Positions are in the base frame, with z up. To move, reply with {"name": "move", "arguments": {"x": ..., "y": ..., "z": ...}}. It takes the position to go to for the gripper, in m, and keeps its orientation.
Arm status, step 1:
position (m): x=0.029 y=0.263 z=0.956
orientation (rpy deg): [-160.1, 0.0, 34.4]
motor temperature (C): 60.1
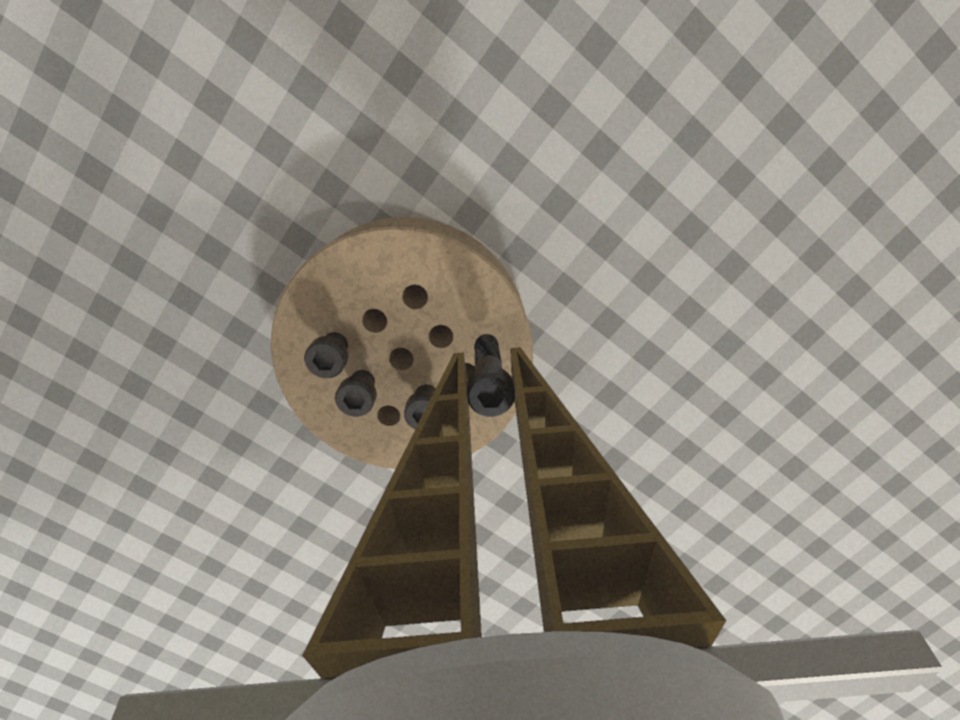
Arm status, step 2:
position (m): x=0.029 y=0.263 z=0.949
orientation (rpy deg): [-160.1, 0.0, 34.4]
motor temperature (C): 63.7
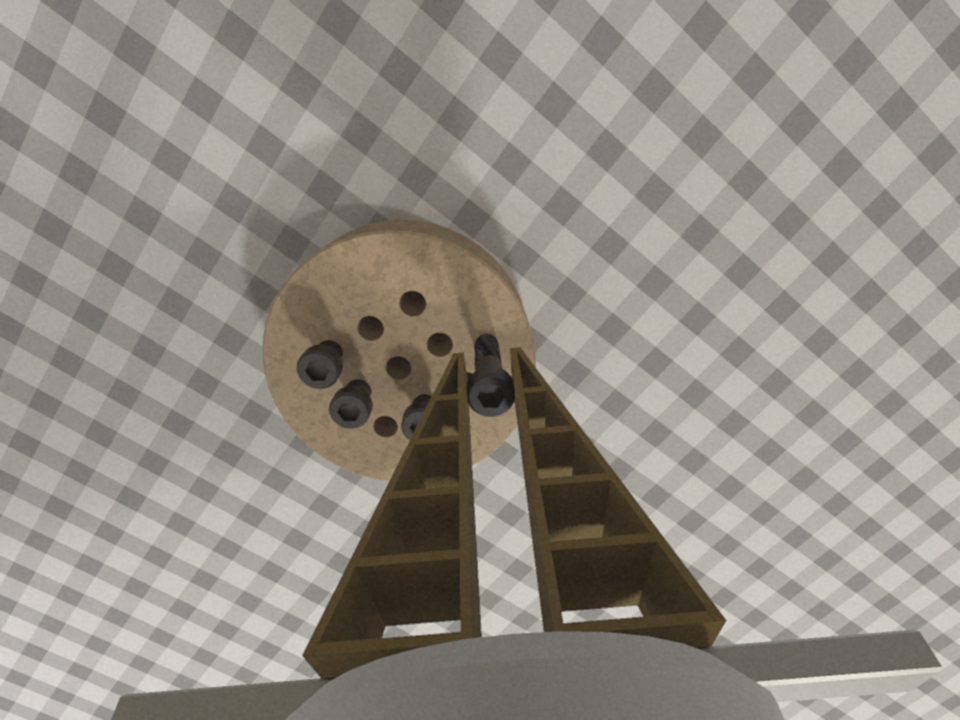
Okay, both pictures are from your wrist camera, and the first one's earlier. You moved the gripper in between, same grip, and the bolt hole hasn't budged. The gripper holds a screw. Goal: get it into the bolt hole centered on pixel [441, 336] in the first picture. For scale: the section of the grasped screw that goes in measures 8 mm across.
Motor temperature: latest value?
63.7 C
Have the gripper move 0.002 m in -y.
{"name": "move", "arguments": {"x": 0.029, "y": 0.261, "z": 0.949}}
